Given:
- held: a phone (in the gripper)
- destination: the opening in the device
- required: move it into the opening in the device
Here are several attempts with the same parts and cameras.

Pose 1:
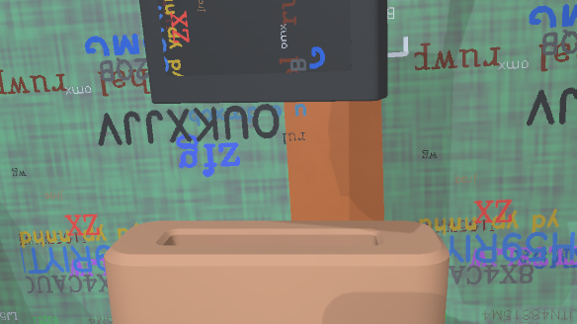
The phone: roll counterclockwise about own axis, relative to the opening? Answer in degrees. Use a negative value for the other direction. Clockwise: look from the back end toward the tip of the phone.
-18.0
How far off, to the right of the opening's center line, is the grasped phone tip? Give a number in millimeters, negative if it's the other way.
0
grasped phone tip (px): [266, 100]
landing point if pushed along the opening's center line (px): [270, 247]
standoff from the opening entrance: 29 mm

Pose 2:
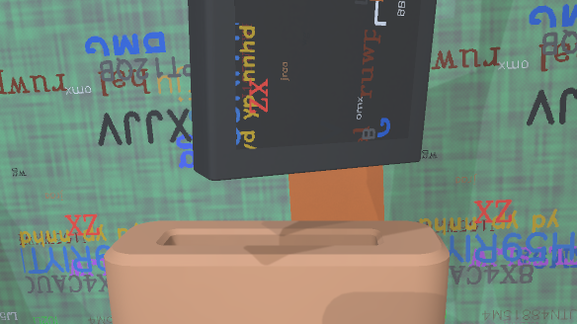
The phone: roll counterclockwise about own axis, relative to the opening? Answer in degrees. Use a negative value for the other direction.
31.7
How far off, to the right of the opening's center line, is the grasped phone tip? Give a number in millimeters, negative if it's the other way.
9
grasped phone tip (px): [315, 165]
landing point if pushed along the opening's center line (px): [316, 254]
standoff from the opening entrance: 18 mm

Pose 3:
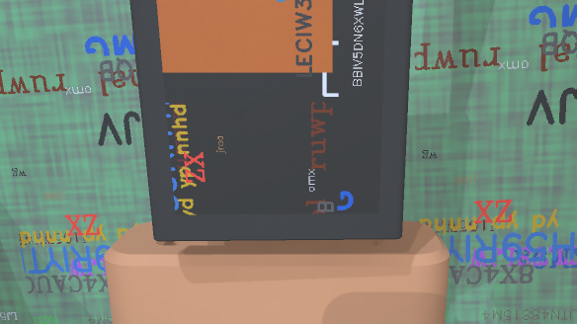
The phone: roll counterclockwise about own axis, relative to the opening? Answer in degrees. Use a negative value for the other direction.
1.6
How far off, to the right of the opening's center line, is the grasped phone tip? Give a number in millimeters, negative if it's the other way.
2
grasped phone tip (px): [279, 233]
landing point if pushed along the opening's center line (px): [280, 262]
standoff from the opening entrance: 6 mm
